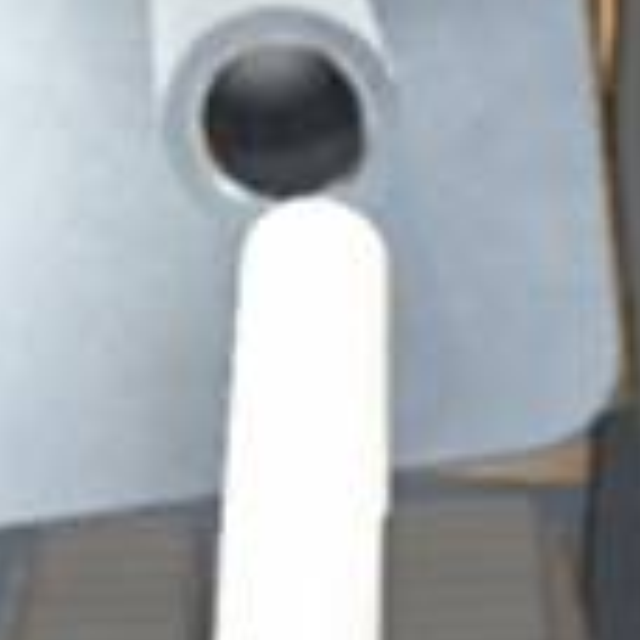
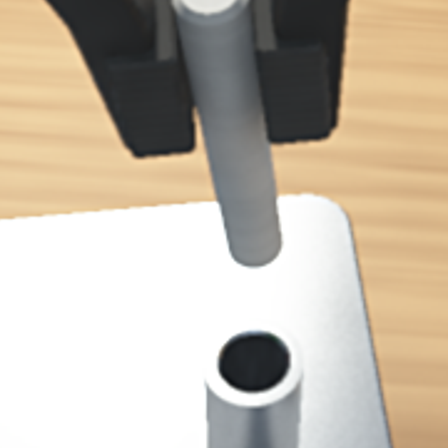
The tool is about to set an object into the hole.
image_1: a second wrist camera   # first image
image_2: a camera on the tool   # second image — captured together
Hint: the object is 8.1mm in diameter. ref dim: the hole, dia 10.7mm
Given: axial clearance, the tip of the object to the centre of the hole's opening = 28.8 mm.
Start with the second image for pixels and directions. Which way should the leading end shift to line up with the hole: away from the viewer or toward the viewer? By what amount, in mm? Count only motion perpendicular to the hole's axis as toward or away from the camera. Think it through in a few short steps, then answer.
The second image: leading end at (255, 246), hole at (253, 360)
The first image: leading end at (315, 260), hole at (283, 124)
Let g be the gap along the axis, d the offset away from the second image's camera, and s the offset to the right in the second image
s ≈ 0.2 mm
In the second image it looks 15.6 mm out along the axis: 0.54 g + 0.84 d = 15.6
In the first image it looks 7.8 mm out along the axis: 0.27 g - 0.95 d + 0.16 s = 7.8
Solving: g = 28.9 mm, d = 0.0 mm
So: 0.0 mm

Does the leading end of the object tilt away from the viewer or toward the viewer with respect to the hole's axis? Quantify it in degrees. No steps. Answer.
away, 10°

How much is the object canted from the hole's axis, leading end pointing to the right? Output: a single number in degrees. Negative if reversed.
5
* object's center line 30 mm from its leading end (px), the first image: (305, 546)
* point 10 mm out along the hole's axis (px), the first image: (292, 168)
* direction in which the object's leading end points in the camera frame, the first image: [-0.12, -0.59, 0.80]
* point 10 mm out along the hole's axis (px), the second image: (253, 323)
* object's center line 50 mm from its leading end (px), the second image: (218, 38)
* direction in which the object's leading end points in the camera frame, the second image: [-0.01, 0.59, 0.81]
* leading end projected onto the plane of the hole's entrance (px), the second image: (254, 360)
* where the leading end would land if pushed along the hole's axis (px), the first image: (285, 122)
